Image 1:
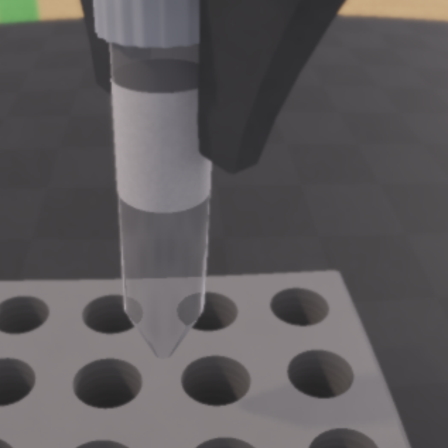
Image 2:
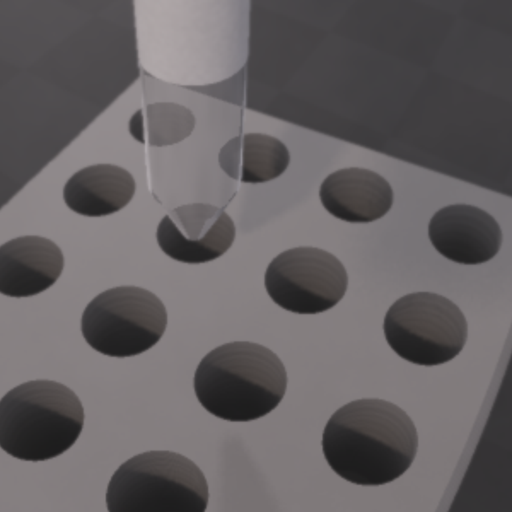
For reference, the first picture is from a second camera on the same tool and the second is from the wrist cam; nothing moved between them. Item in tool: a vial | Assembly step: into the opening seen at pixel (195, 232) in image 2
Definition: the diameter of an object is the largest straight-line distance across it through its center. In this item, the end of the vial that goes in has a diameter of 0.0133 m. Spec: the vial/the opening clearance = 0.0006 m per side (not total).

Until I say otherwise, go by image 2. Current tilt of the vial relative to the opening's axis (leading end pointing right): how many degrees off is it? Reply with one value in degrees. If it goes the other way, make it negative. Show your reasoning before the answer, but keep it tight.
Leading end at (193, 232)
30 mm back along its center line: (193, 78)
If it were straight, that would be at (181, 76)
The difference has a component of 11.7 px right
At about 7.97 px/mm, that's 11.7 / 7.97 = 1.5 mm
Its back end leans asin(1.5 / 30) = 3° that way, so its leading end points left
Answer: -3

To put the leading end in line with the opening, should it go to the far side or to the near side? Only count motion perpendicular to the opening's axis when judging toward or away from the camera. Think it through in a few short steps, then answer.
Image 2: leading end at (193, 232), opening at (195, 232)
Image 1: leading end at (163, 352), opening at (215, 379)
Let g be the gap along the axis, d the offset away from image 2's camera, and s the offset to the right in image 2
s ≈ -0.3 mm
In image 2 it looks 0.0 mm out along the axis: 0.65 g + 0.76 d = 0.0
In image 1 it looks -9.8 mm across the axis (right is positive): 0.73 d + 0.68 s = -9.8
Solving: g = 15.4 mm, d = -13.1 mm
Answer: far side
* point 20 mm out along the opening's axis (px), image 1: (221, 305)
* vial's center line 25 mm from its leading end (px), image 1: (164, 239)
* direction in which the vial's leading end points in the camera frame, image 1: [0.06, 0.85, 0.52]
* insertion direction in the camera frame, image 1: [0.07, 0.88, 0.48]
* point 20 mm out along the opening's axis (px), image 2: (190, 152)
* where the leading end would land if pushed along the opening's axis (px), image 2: (197, 290)
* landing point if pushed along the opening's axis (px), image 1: (163, 408)

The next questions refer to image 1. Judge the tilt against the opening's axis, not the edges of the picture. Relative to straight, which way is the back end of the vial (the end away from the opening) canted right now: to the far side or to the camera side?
Camera side

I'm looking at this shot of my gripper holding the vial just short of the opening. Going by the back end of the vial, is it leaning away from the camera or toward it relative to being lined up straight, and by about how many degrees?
Toward the camera, 3°

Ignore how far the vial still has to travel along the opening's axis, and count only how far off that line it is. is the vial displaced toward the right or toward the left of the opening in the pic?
toward the left
